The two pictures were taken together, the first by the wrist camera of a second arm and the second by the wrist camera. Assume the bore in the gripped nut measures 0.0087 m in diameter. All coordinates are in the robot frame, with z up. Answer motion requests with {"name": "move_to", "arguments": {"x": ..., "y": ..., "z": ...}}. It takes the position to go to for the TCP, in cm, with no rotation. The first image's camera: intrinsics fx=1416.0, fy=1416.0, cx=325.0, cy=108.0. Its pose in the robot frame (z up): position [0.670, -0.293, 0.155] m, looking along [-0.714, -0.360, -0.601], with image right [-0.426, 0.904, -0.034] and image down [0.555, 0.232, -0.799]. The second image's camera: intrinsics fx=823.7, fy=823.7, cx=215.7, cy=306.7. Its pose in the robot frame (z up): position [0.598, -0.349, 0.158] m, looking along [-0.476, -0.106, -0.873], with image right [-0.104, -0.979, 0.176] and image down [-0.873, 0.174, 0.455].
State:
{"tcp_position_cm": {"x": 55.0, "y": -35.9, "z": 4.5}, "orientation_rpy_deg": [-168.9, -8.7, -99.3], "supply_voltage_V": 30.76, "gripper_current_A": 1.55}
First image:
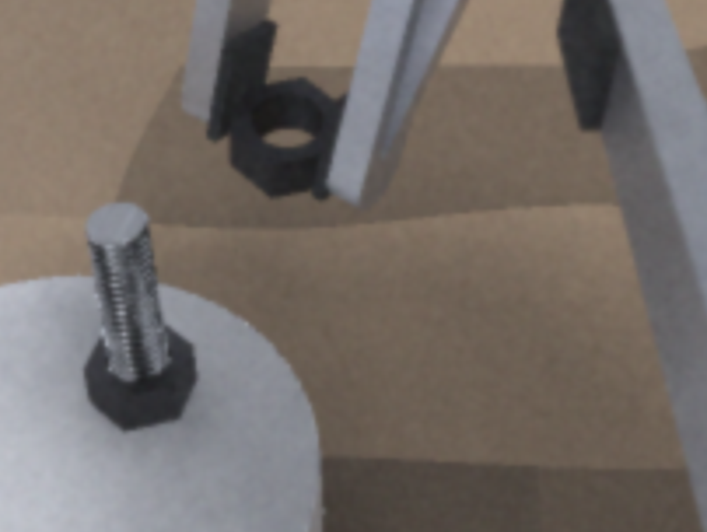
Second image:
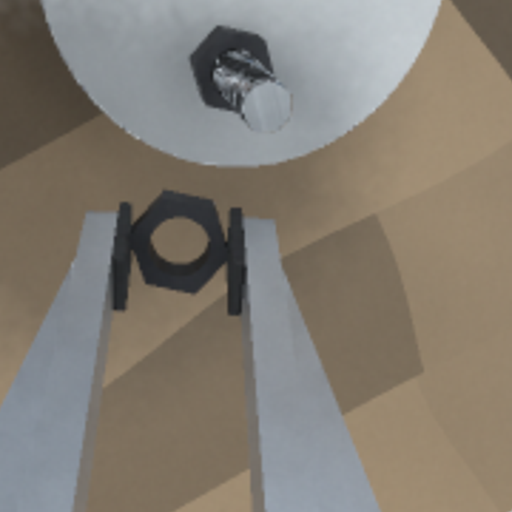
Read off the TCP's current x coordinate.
55.0
